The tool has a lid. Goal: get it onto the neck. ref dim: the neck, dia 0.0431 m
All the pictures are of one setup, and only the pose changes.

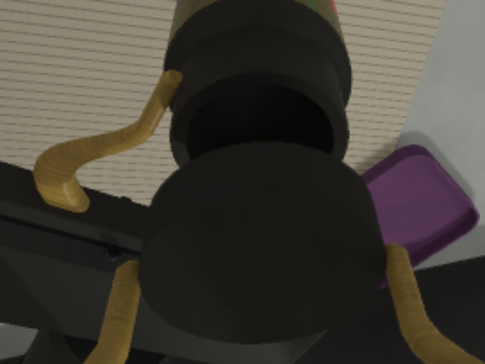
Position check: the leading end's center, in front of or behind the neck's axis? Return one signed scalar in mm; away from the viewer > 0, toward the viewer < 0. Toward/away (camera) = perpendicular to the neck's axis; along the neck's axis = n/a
3.0
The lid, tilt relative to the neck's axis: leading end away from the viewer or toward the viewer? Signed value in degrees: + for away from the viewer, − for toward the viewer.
0
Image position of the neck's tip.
[261, 144]
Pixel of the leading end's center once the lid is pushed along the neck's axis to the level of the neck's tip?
[261, 154]

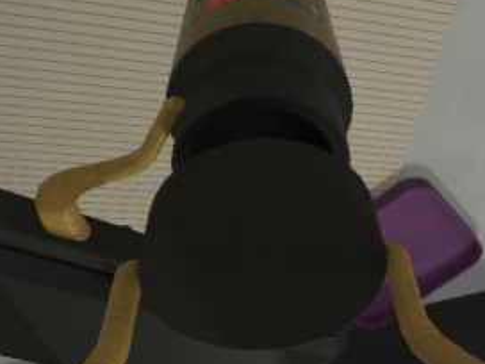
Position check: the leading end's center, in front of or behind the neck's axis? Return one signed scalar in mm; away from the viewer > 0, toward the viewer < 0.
0.0
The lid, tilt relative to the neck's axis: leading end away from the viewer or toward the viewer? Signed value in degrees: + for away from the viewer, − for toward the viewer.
0
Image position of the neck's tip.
[262, 169]
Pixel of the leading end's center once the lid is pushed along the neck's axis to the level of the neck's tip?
[262, 169]

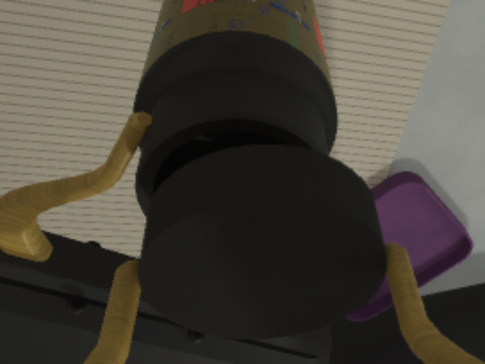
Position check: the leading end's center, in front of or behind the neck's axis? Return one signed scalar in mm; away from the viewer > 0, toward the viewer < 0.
1.0
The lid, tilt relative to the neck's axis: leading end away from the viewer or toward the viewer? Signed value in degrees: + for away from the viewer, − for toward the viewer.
-5
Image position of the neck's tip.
[236, 194]
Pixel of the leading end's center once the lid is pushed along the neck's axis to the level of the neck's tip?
[263, 197]

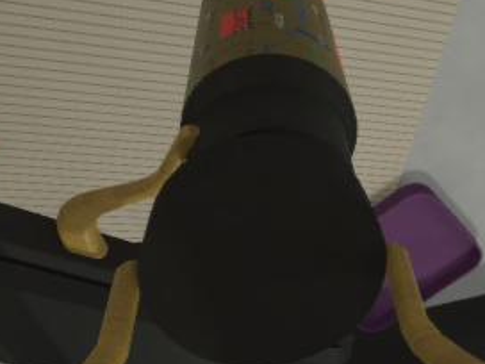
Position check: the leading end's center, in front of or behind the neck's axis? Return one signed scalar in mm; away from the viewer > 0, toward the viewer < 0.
-8.1
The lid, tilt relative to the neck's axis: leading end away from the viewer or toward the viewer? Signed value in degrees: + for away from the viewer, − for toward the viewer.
12
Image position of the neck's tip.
[273, 194]
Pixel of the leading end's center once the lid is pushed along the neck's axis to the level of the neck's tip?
[261, 170]

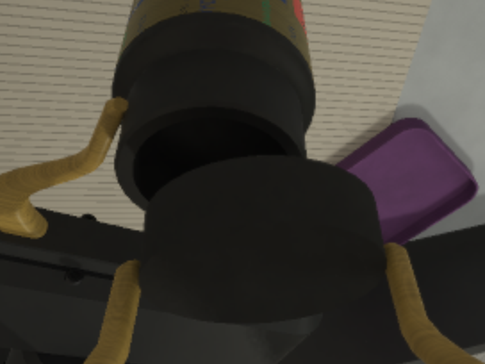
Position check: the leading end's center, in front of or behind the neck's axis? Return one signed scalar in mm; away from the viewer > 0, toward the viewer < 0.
-1.8
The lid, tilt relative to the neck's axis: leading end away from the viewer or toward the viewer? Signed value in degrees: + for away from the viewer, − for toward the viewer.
-9
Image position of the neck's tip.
[213, 175]
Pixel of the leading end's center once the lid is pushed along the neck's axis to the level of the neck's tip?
[261, 170]

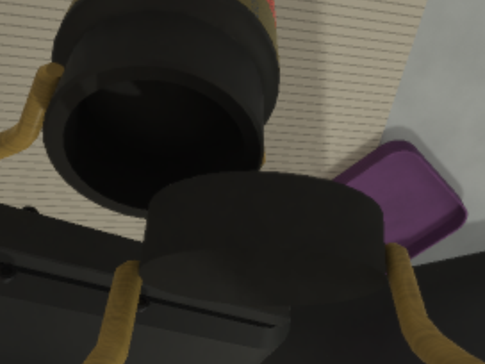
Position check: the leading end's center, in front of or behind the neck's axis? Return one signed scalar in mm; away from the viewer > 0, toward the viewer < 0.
8.1
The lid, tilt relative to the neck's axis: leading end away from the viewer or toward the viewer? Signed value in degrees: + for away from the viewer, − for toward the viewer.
-22
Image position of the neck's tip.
[157, 152]
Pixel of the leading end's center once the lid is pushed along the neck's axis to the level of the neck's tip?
[267, 186]

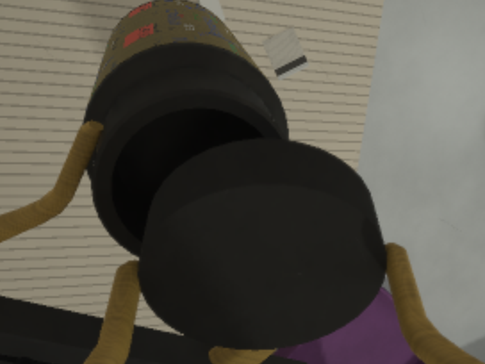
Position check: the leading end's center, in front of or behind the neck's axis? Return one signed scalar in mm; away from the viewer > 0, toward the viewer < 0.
9.7
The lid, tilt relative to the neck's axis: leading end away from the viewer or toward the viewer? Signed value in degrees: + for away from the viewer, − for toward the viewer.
-13
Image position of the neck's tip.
[198, 186]
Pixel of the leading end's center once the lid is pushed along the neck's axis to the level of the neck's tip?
[257, 208]

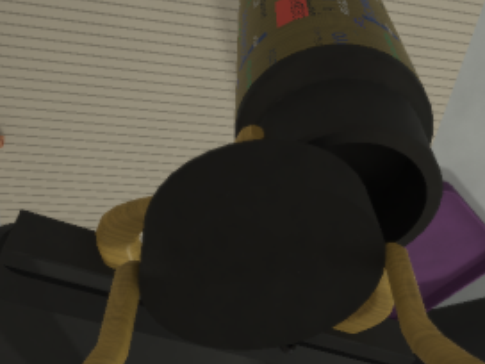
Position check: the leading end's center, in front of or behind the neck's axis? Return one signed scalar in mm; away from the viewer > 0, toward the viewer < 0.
-1.2
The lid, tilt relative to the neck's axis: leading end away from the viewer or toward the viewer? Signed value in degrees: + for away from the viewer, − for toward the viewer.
0
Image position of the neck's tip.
[349, 205]
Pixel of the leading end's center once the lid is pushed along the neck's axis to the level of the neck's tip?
[260, 212]
